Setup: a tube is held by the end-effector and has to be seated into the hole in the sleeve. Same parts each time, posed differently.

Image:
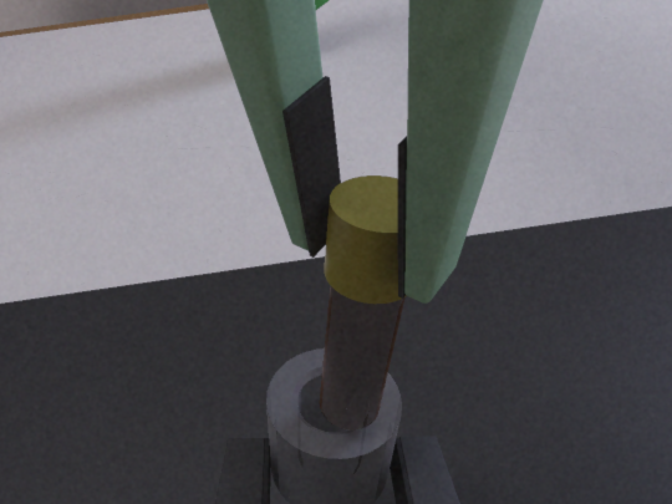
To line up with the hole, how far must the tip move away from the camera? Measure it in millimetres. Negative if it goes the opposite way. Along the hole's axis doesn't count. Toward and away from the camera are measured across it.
3.9
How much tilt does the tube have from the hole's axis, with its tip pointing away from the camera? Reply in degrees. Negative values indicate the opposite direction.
1
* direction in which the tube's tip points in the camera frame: [-0.02, 0.74, 0.68]
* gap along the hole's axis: 3.0 mm

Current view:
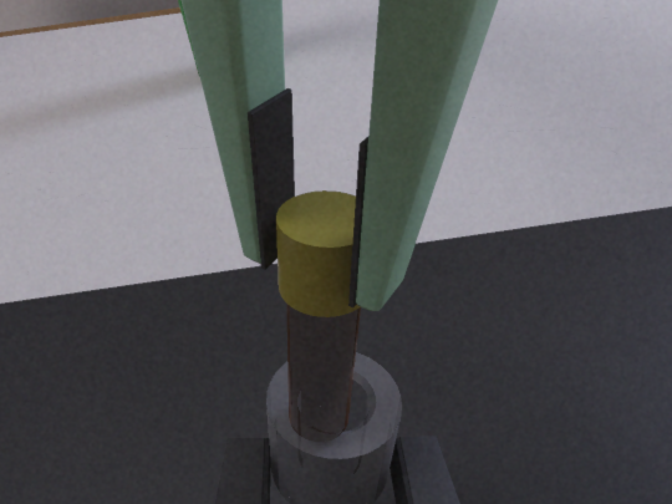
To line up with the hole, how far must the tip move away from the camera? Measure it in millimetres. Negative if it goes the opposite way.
5.9
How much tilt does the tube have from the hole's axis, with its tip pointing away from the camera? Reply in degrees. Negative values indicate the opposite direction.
0
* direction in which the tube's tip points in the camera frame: [0.01, 0.75, 0.66]
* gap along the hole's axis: 0.8 mm

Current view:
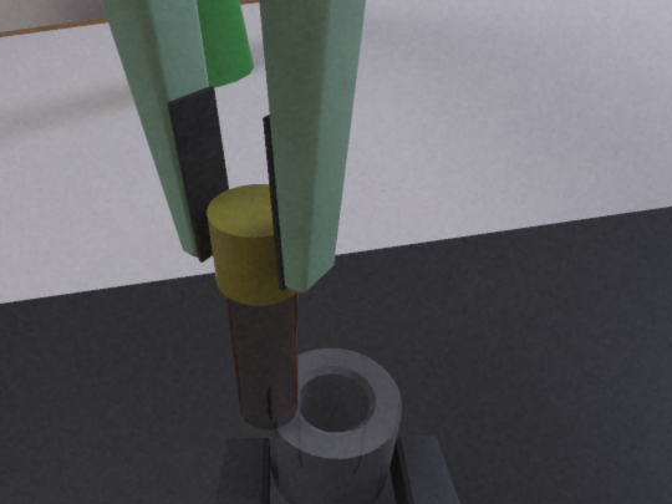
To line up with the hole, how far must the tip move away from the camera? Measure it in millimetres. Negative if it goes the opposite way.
2.6
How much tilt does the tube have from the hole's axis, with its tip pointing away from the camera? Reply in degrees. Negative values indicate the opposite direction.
0
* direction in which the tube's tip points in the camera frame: [0.01, 0.75, 0.66]
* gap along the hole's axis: 0.1 mm

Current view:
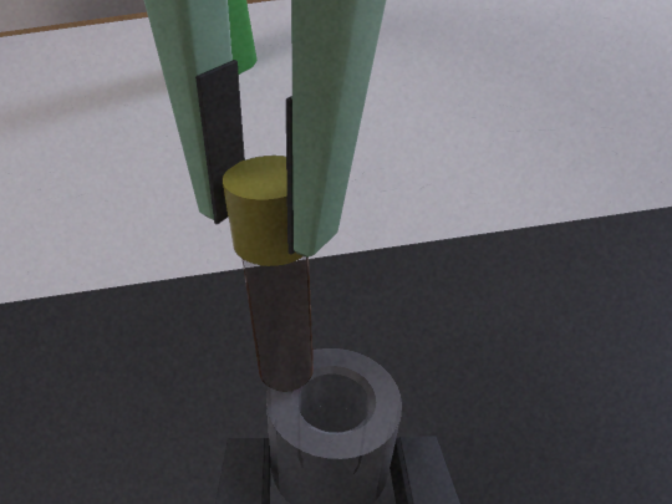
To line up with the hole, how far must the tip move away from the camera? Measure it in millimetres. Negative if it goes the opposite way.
-6.3
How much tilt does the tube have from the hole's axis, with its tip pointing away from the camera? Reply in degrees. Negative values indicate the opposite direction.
0
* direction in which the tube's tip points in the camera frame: [0.05, 0.75, 0.66]
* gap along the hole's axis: 0.4 mm

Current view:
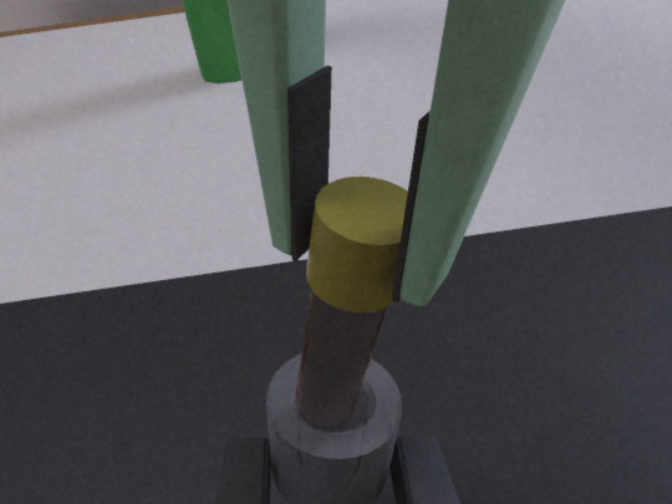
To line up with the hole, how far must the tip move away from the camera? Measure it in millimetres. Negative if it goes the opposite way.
4.6
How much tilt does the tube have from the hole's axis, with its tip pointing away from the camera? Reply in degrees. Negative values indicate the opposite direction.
5
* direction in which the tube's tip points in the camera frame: [-0.08, 0.68, 0.73]
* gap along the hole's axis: 4.7 mm

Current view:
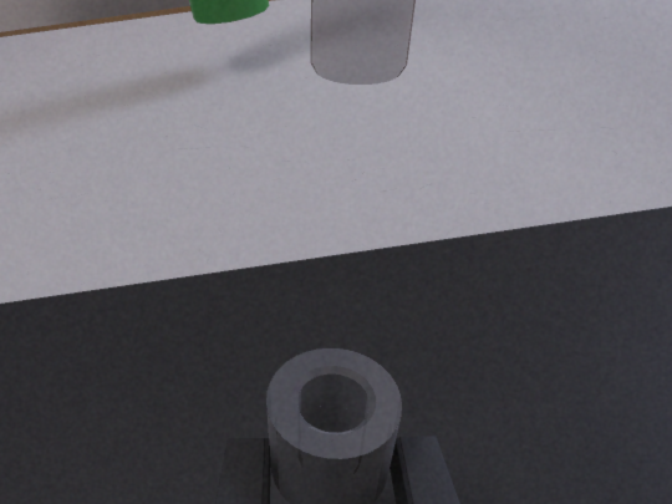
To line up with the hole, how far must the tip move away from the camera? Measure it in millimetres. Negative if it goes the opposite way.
0.0
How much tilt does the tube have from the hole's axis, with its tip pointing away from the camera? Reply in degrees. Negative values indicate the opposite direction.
0
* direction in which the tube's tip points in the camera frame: [0.01, 0.75, 0.66]
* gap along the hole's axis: 66.7 mm

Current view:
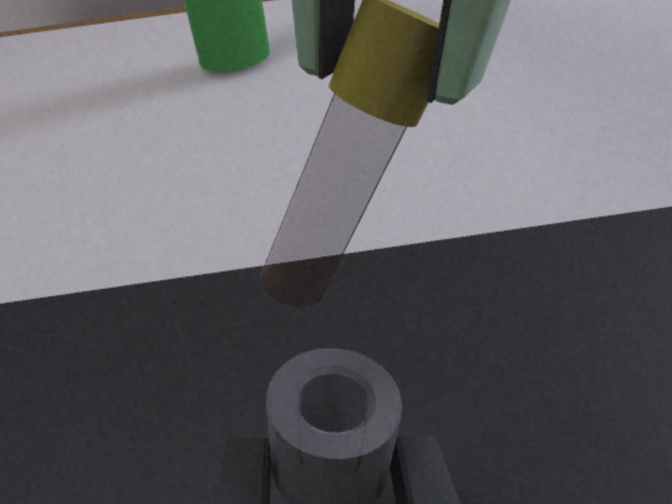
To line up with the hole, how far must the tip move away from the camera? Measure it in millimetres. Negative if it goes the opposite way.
-4.6
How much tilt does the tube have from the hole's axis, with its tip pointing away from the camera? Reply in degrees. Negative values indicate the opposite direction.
-7
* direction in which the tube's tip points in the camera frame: [-0.35, 0.76, 0.54]
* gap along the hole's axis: 26.2 mm

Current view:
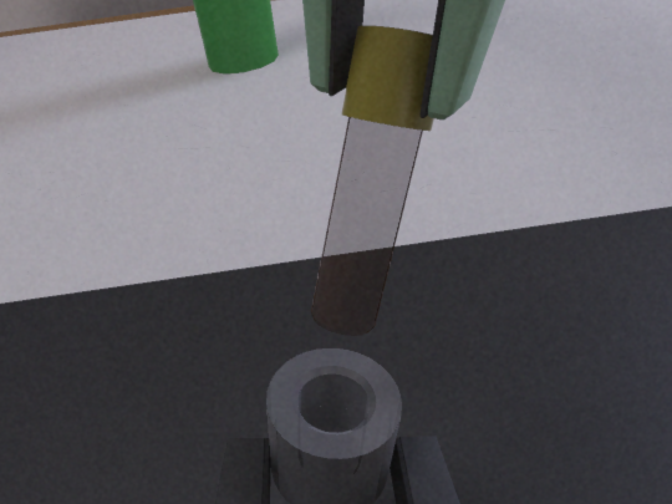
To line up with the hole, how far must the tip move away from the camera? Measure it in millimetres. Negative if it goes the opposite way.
-0.9
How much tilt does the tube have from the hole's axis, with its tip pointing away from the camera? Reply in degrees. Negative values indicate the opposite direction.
-20
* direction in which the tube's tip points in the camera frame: [-0.16, 0.92, 0.37]
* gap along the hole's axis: 21.7 mm
